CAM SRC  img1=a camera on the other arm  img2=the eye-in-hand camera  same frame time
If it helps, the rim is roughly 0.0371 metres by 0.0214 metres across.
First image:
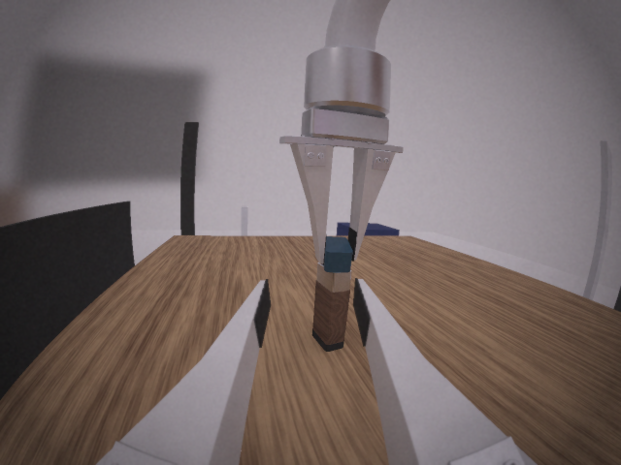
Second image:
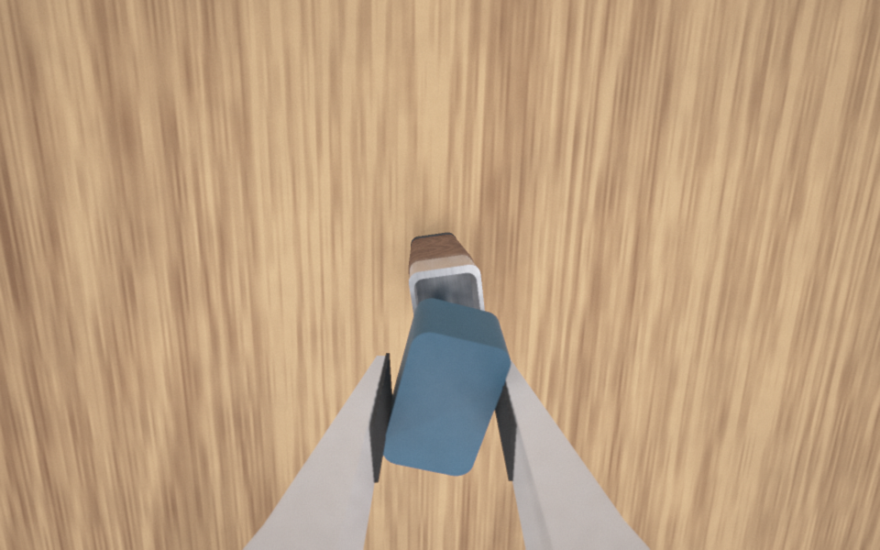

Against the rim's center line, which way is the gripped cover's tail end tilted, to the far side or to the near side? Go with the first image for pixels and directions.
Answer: near side
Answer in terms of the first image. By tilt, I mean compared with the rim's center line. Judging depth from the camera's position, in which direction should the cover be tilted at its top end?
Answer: Away from the camera's position
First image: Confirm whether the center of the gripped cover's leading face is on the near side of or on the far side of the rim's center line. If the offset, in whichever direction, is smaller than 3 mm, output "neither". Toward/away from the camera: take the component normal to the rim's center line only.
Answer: near side
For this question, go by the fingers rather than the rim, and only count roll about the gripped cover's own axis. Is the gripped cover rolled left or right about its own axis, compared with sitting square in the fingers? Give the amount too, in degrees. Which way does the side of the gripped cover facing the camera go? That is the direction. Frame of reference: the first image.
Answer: left, 16°
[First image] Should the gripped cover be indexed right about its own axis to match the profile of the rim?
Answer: yes
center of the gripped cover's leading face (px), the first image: (335, 263)
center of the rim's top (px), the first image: (334, 266)
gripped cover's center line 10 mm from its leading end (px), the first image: (336, 253)
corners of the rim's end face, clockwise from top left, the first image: (316, 262), (334, 260), (353, 271), (333, 273)
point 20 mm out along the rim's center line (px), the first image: (335, 247)
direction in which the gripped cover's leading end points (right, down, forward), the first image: [-0.05, 0.94, 0.33]
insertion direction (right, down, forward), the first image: [-0.05, 0.98, 0.17]
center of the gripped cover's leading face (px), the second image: (443, 365)
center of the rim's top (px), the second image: (451, 327)
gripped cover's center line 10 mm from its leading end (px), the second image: (443, 385)
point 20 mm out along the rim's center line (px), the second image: (457, 353)
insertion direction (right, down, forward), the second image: [-0.05, -0.20, 0.98]
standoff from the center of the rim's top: 6.9 mm
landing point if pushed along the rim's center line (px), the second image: (441, 355)
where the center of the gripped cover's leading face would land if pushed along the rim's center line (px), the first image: (334, 269)
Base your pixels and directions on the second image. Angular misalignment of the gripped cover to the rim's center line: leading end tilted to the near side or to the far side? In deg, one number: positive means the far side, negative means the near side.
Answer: -8
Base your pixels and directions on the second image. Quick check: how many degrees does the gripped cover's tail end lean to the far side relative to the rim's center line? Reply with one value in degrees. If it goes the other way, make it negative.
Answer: 8
